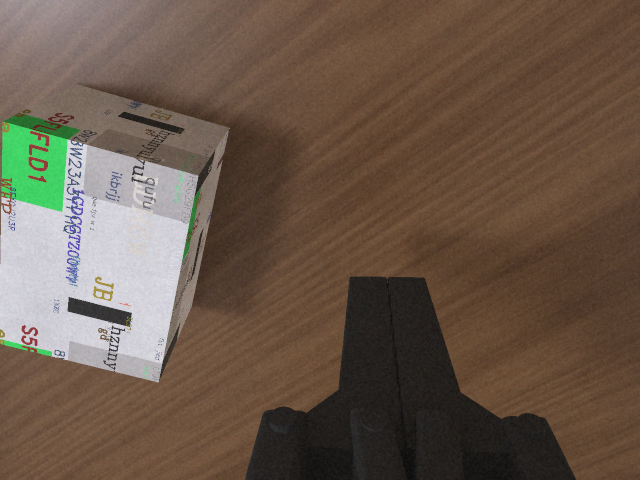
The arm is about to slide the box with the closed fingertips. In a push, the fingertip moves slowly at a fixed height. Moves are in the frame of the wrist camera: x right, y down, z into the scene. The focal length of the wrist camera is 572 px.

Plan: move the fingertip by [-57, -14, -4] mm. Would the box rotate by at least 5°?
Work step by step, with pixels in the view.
The push goes from [386, 298] to [153, 243].
In the view, it goes mostly left.
The center of mass is at [116, 233]. Projected to the push's height, it's at [99, 254].
The push's line passes above the center of mass.
Pushing left, above the center of mass, turns it counterclockwise.
Answer: Yes

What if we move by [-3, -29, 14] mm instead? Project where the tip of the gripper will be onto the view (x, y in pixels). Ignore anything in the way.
[368, 188]

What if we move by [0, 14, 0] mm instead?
[386, 352]

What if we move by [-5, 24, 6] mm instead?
[365, 386]

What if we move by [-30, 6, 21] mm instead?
[273, 313]
